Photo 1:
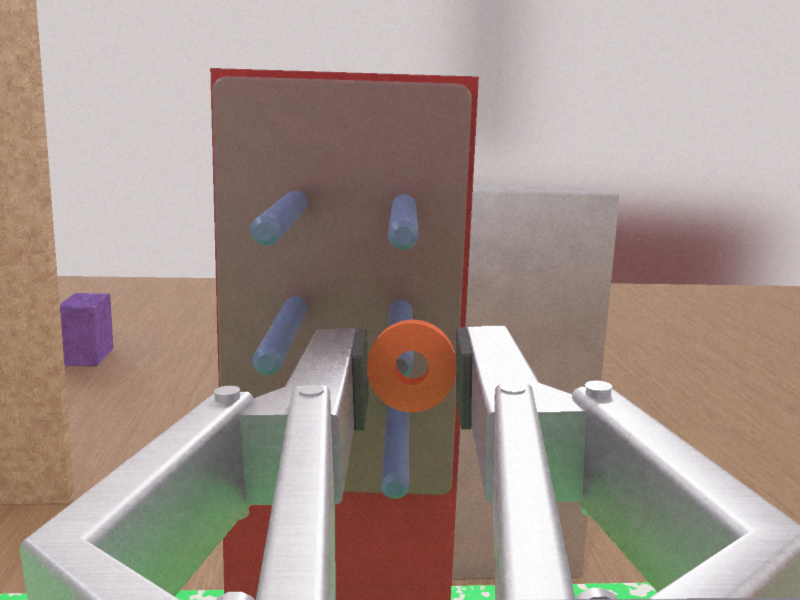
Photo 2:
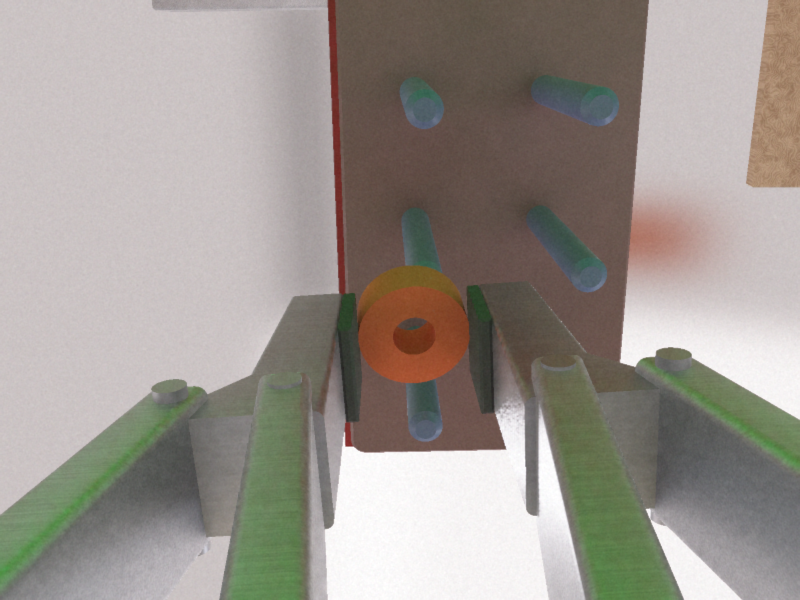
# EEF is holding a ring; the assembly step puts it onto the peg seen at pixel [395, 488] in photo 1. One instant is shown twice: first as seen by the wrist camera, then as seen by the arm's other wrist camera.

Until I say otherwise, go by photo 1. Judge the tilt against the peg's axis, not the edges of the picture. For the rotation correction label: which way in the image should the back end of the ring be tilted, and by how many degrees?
Right, 2.6°

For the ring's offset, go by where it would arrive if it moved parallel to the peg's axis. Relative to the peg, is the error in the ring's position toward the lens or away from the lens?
Toward the lens

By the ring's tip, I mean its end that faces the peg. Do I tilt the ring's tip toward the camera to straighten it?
Yes.

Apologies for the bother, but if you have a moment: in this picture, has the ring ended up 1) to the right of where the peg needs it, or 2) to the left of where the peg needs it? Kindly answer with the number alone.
1

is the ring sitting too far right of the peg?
yes

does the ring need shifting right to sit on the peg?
no
